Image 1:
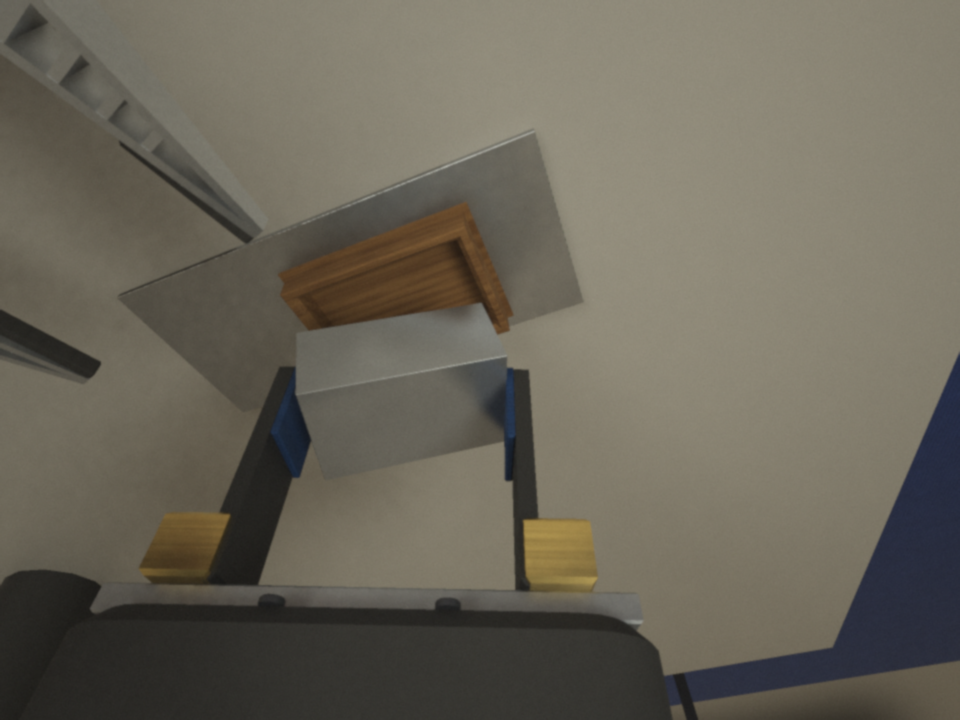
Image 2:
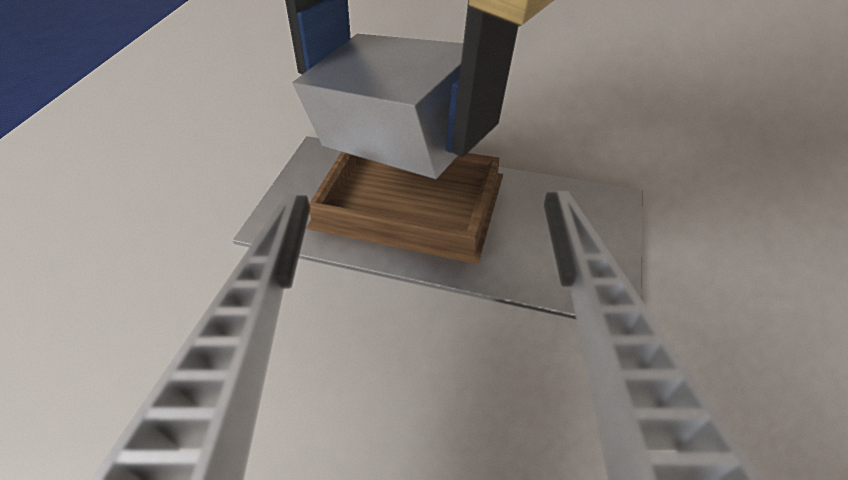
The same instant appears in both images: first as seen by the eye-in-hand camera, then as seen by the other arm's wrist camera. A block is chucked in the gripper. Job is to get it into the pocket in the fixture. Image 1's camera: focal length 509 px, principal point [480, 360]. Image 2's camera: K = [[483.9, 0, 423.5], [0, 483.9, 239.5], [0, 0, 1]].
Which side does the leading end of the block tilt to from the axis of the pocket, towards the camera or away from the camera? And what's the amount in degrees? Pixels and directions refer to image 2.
towards, 5°

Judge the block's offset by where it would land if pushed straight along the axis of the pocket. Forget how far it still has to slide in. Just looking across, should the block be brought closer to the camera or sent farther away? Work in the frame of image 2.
closer

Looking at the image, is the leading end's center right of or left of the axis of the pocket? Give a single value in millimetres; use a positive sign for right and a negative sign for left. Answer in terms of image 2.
+0.7

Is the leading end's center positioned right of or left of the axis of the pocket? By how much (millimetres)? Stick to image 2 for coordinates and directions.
right, 0.7 mm

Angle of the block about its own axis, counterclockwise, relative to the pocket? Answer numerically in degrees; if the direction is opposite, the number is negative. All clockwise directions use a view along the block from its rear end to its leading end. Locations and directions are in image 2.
-20

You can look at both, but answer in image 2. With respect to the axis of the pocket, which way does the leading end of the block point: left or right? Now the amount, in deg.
right, 11°

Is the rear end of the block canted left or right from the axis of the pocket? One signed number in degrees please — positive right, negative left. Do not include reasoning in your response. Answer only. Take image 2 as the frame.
-11

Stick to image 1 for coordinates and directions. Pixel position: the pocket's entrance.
[400, 314]

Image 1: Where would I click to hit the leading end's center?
[399, 361]

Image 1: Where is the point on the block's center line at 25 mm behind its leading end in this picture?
[411, 416]

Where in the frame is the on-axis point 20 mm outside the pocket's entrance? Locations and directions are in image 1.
[397, 353]

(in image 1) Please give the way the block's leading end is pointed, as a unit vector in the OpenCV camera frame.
[-0.26, -0.61, 0.75]

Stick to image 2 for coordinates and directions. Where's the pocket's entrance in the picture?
[406, 180]

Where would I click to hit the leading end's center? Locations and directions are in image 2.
[403, 132]

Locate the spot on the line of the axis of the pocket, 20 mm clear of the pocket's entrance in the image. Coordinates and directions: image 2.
[402, 140]

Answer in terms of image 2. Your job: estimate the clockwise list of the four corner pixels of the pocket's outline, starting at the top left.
[356, 141], [487, 161], [466, 228], [320, 200]

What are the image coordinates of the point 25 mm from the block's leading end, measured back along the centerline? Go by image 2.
[383, 69]

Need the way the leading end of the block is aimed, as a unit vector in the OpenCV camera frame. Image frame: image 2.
[0.24, 0.67, 0.70]

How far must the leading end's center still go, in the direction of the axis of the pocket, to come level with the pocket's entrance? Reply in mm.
22.2 mm

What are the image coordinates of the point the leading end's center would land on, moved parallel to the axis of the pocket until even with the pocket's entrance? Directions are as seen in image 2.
[408, 178]

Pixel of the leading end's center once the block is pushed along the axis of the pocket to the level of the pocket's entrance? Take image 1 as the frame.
[402, 317]

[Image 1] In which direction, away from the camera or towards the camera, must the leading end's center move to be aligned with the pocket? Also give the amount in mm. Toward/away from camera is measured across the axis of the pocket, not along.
towards, 1.4 mm

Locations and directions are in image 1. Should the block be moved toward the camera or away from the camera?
toward the camera

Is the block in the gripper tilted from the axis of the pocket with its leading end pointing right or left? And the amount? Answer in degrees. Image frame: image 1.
left, 11°

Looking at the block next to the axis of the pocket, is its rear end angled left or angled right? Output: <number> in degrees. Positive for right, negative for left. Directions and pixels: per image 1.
+11
